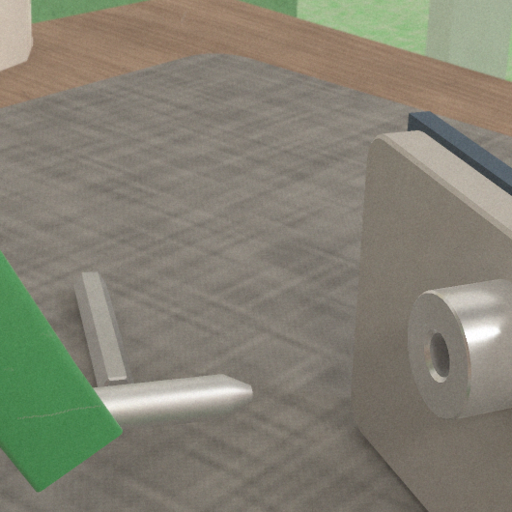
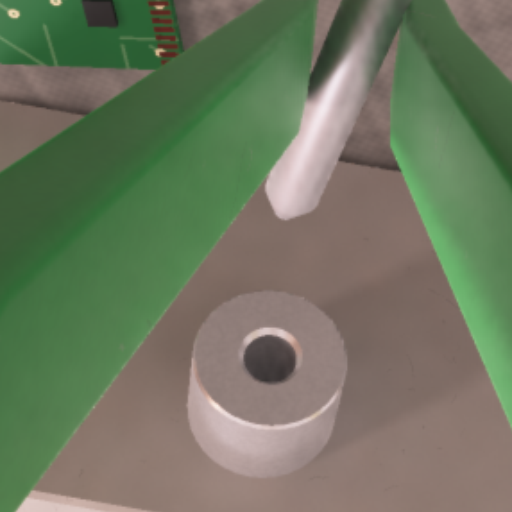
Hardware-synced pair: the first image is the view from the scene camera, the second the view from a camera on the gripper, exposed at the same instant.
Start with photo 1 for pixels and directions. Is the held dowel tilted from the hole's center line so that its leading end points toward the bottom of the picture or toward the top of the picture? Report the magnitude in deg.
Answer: 4° down

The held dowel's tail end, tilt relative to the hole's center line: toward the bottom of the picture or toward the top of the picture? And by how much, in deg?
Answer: 4° up

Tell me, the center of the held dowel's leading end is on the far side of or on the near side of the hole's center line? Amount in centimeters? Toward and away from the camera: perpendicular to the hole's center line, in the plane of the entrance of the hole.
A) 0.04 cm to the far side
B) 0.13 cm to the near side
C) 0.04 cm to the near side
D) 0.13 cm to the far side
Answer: B

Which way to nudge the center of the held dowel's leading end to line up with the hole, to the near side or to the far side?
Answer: far side

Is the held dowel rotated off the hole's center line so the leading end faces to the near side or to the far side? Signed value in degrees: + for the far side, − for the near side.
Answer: -8

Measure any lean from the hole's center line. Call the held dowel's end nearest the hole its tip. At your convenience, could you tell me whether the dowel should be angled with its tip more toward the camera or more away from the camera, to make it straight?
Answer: Away

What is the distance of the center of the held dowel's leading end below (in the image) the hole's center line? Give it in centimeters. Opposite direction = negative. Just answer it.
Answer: 0.05
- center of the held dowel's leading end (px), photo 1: [251, 393]
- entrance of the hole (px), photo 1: [436, 355]
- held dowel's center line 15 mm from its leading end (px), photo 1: [157, 403]
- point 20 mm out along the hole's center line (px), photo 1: [331, 375]
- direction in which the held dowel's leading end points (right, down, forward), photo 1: [0.94, -0.07, 0.34]
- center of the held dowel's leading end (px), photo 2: [284, 211]
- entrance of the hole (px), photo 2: [270, 355]
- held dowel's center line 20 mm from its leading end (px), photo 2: [326, 113]
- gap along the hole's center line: 3.49 cm
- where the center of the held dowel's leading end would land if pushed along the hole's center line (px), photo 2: [260, 355]
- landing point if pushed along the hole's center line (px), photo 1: [440, 358]
